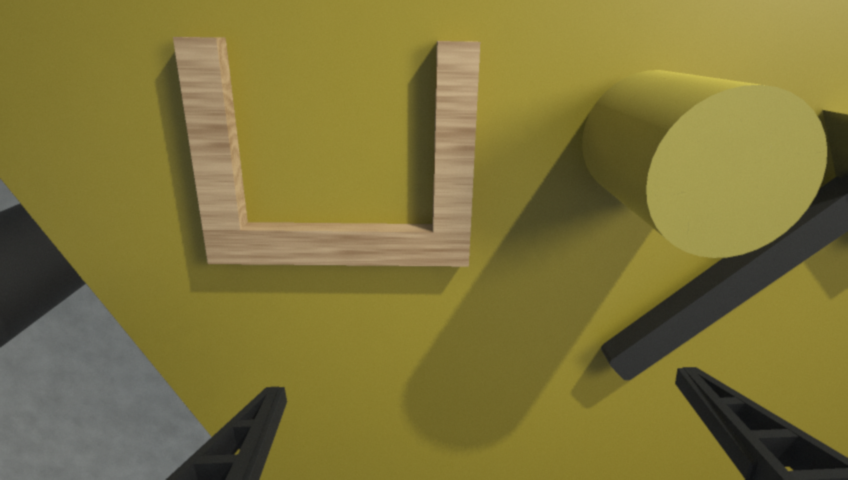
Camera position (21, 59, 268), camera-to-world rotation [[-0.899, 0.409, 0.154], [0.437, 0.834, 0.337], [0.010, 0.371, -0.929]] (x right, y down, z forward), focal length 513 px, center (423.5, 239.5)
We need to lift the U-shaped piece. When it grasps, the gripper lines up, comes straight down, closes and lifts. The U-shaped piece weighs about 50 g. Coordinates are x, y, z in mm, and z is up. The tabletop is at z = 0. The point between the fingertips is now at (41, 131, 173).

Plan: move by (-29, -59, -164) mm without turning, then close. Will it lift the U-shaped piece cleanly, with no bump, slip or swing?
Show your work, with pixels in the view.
Open fingertips: (356, 57) and (541, 47)
Their height above the table: 9 mm
Way in: clear.
The fingers overlap it by 4 mm from their tips.
Width at the pads: 19 mm
Once gripped, the pads press on it head-on.
Weight: about 50 g
Center of mass: (336, 186), 92 mm horizontally from the middle of where it's gripped
The pads can hold that.
Answer: Yes

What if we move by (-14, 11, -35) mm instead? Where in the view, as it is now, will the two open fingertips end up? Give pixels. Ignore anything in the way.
(374, 326) and (677, 311)
